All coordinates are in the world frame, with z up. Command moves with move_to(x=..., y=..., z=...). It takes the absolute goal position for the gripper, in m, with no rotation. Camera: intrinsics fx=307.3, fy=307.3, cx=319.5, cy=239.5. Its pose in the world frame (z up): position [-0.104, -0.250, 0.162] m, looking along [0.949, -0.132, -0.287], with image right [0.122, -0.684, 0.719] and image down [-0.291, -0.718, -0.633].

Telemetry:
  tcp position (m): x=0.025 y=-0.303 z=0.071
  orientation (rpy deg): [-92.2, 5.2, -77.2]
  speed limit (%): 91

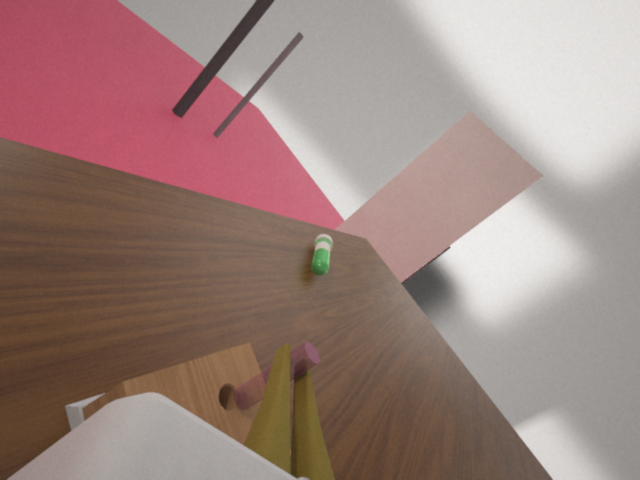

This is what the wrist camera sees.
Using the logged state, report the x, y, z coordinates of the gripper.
x=0.025 y=-0.303 z=0.071
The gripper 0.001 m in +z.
move_to(x=0.025, y=-0.303, z=0.072)
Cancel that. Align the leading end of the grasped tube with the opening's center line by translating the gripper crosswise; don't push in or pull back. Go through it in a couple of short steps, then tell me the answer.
Now at x=0.025 y=-0.303 z=0.071
Move by x=-0.003 y=0.006 z=0.000
x: 0.025 - 0.003 = 0.022
y: -0.303 + 0.006 = -0.297
z: 0.071 + 0.000 = 0.071
Final answer: move_to(x=0.022, y=-0.297, z=0.071)
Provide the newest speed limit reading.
91%
